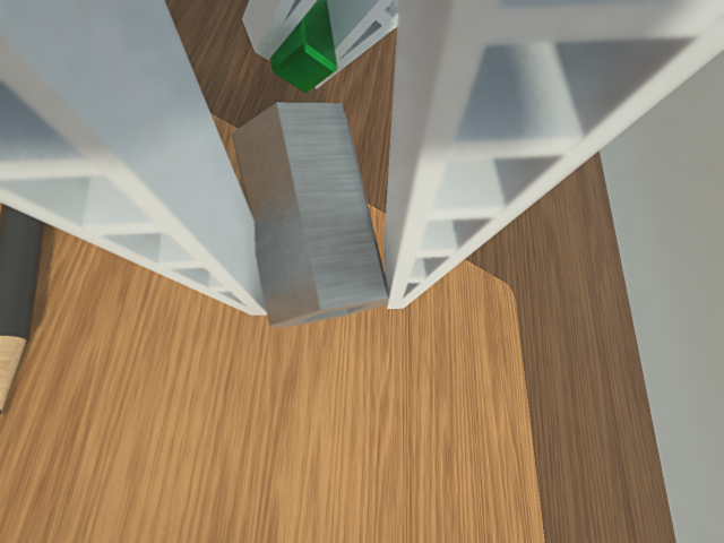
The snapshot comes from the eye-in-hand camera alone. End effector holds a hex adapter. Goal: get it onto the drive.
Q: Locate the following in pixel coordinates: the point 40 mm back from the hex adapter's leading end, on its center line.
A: (327, 283)

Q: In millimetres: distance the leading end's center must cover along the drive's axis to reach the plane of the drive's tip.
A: 15.1 mm

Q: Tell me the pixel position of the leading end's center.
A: (294, 131)

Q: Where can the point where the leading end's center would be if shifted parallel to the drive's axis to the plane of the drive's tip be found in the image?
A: (288, 84)

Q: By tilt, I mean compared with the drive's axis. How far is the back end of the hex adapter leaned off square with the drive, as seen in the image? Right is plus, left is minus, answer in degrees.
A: 5°

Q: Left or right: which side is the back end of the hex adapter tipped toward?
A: Right

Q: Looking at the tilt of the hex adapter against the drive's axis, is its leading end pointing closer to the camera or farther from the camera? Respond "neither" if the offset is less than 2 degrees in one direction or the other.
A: closer

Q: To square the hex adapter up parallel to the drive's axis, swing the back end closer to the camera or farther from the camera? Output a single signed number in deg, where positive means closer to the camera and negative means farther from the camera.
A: 11

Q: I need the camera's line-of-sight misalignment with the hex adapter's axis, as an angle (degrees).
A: 64 degrees

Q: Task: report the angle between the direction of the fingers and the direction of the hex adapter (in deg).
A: 101 degrees

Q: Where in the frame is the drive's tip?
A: (305, 73)

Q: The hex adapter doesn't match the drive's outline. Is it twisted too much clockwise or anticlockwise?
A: anticlockwise

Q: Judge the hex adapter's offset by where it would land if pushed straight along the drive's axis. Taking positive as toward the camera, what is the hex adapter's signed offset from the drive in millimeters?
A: -3.4 mm

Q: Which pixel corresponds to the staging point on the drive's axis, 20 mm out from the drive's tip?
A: (314, 137)

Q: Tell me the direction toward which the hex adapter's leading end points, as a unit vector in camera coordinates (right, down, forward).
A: [-0.22, -0.96, 0.16]
